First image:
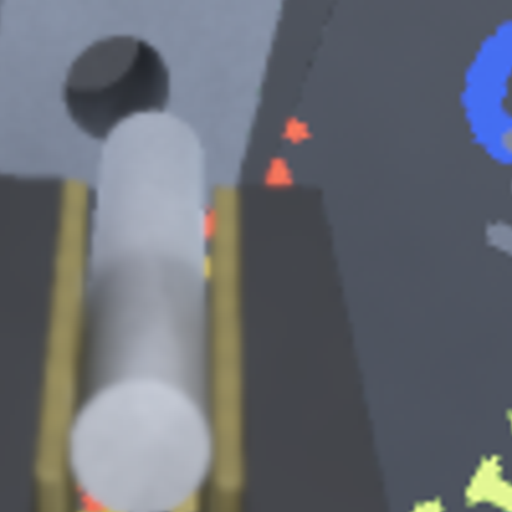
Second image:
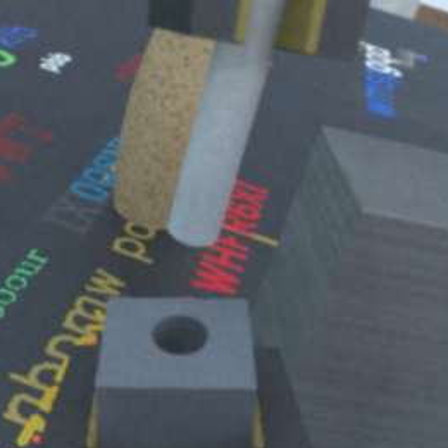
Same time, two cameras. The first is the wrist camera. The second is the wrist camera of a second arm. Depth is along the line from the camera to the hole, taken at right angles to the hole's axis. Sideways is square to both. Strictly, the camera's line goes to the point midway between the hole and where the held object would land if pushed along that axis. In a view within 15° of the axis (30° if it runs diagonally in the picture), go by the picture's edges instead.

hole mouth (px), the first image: (117, 88)
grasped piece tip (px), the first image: (151, 160)
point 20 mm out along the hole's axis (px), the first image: (177, 192)
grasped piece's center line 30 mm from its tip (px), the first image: (143, 375)
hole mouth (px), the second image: (180, 334)
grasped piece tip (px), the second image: (192, 231)
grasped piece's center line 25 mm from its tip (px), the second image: (247, 35)
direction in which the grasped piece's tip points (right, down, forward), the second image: [-0.23, 0.88, 0.42]
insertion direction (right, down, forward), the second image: [-0.02, 0.88, 0.47]
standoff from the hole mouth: 17.0 mm
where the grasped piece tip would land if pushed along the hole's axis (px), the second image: (189, 338)
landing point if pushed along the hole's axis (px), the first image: (103, 75)

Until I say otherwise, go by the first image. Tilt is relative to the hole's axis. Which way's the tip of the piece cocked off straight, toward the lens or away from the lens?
Away

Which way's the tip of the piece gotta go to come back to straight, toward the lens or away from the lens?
Toward

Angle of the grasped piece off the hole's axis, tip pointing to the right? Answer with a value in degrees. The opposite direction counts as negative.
10

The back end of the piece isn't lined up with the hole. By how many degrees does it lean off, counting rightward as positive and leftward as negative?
-10°

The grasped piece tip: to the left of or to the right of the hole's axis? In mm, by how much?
left, 0.4 mm

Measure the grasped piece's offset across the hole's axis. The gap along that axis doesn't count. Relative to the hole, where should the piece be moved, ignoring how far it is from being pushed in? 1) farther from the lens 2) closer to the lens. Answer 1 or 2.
1

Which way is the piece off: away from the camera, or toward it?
toward
